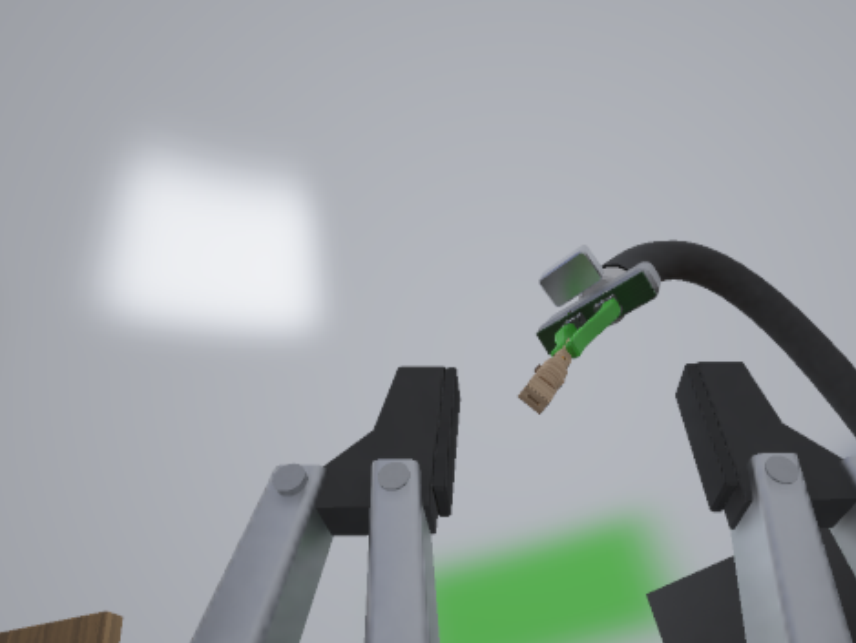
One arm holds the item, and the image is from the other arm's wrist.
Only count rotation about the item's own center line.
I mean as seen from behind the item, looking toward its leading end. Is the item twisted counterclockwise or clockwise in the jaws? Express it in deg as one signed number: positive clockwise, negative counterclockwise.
+21
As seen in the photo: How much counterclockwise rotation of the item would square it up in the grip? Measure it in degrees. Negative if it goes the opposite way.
-21
